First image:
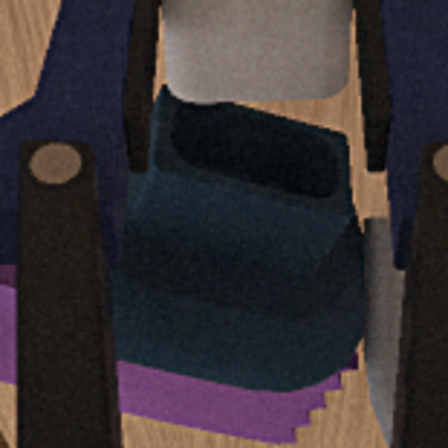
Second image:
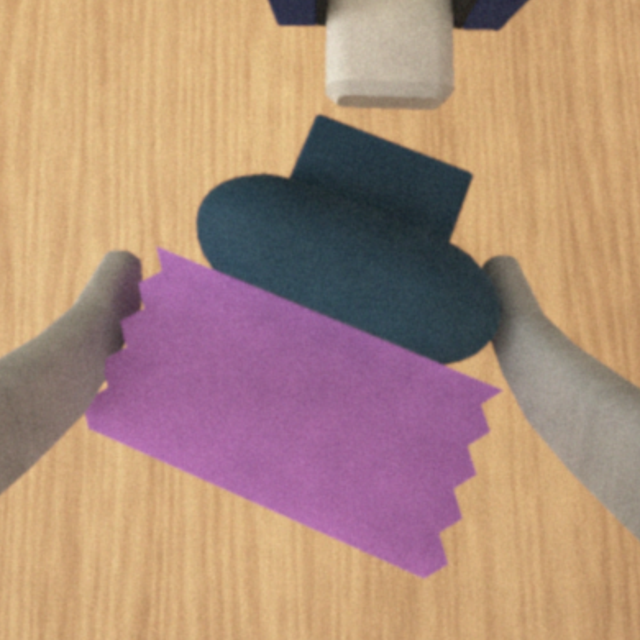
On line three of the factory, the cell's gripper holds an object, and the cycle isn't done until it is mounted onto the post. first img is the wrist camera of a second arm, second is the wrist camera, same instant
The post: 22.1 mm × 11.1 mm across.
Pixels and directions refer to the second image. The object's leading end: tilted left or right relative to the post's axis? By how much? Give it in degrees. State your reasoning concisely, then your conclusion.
Leading end at (390, 155)
50 mm back along its center line: (271, 455)
If it were straight, that would be at (392, 479)
The difference has a component of 119.4 px left
At about 6.68 px/mm, that's 119.4 / 6.68 = 17.9 mm
Its back end leans asin(17.9 / 50) = 21° that way, so its leading end points right
Answer: Right, 21 degrees
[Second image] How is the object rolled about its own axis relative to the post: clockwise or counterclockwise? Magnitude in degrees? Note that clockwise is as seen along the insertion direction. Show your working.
Across its leading end, its midline runs from (316, 127) to (466, 185)
Matched to the post, that would run from (316, 125) to (465, 186)
So it's rolled about 3° counterclockwise
Answer: Counterclockwise, 3 degrees
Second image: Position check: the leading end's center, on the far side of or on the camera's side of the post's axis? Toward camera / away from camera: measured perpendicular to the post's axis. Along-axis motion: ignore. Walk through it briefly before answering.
The second image: leading end at (390, 155), post at (389, 102)
The first image: leading end at (256, 149), post at (257, 80)
Let g be the gap along the axis, d the offset away from the second image's camera, and s the offset to the right in the second image
s ≈ 0.2 mm
In the second image it looks 8.8 mm out along the axis: 0.95 g + 0.31 d = 8.8
In the first image it looks 9.0 mm out along the axis: 0.7 g - 0.71 d + 0.07 s = 9.0
Solving: g = 10.1 mm, d = -2.7 mm
Answer: Camera's side
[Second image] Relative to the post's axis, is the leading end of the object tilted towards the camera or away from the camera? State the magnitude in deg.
Away, 4 degrees
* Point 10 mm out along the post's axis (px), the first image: (257, 133)
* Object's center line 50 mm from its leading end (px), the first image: (140, 348)
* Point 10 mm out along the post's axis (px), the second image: (389, 158)
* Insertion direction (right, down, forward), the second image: [0.01, -0.97, 0.25]
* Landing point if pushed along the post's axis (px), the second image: (390, 97)
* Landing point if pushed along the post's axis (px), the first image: (256, 95)
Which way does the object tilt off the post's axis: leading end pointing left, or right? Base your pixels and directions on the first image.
Right
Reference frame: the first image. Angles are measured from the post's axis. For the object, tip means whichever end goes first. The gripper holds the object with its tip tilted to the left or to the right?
The tip is tilted to the right.
